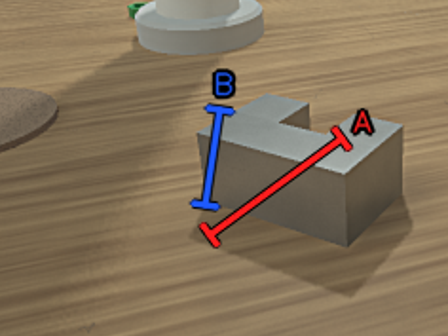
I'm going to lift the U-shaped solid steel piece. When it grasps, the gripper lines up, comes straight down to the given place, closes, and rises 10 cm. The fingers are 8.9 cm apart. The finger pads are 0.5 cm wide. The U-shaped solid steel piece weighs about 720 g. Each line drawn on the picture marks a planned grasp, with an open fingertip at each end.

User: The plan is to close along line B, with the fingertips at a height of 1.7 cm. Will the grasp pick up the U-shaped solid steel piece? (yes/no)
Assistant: no
